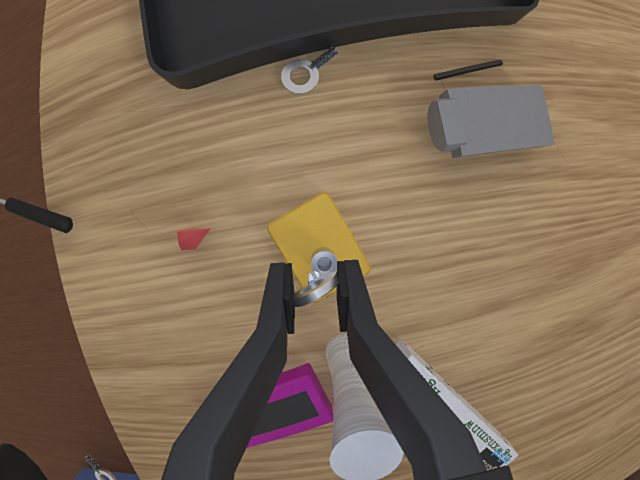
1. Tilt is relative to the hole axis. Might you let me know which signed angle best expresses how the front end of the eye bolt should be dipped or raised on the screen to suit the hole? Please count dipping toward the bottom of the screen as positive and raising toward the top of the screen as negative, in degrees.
-2.4°

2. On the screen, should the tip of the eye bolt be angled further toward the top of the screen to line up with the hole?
Yes

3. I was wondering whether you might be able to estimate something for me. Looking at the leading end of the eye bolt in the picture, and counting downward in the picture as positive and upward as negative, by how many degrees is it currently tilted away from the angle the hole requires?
+2.4°

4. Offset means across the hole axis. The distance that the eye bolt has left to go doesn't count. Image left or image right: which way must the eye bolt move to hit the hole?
Image right

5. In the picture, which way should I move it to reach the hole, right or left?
right

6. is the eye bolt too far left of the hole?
yes

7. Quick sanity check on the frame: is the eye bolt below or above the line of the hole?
Below

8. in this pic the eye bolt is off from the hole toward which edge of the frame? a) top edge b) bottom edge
b

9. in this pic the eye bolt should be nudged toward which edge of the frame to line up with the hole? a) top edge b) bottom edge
a
